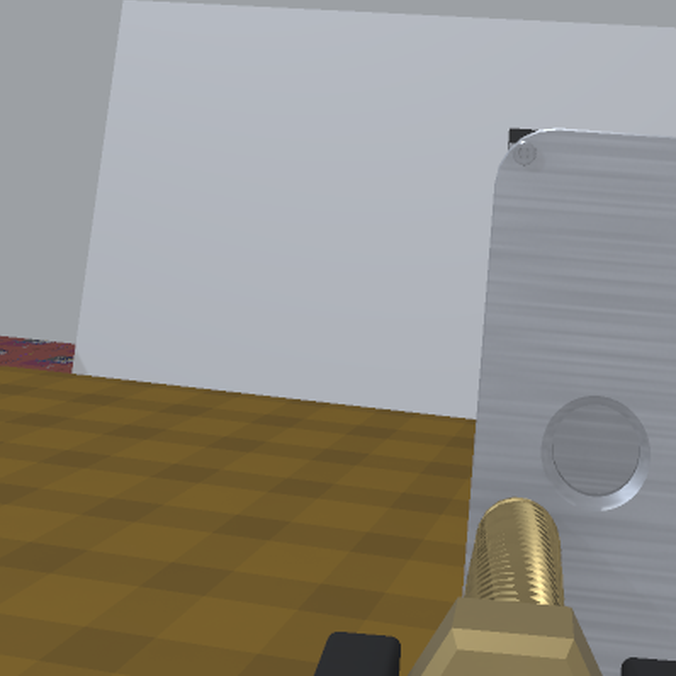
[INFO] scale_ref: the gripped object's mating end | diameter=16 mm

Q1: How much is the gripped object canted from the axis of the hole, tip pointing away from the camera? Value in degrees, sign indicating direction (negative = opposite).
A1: 1
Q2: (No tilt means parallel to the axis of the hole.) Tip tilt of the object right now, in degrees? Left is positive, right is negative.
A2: +3°
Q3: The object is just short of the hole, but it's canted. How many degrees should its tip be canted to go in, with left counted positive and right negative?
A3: -3°
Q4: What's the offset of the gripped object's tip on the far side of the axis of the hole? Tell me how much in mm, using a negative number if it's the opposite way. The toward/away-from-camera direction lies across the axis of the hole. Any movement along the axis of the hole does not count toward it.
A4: 16.9
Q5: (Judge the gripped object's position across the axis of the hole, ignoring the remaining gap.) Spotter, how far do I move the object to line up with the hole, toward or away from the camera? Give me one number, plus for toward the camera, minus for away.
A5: +16.9 mm
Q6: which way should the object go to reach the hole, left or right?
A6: right
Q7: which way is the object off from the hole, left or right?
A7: left
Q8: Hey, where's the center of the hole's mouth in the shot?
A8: (595, 452)
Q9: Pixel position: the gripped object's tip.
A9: (517, 540)
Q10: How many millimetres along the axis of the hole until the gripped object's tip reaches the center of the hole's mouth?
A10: Unclear when looking along the axis: about 0 to 18 mm. A side view would help.
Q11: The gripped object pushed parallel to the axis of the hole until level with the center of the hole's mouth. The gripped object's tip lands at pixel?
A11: (518, 537)
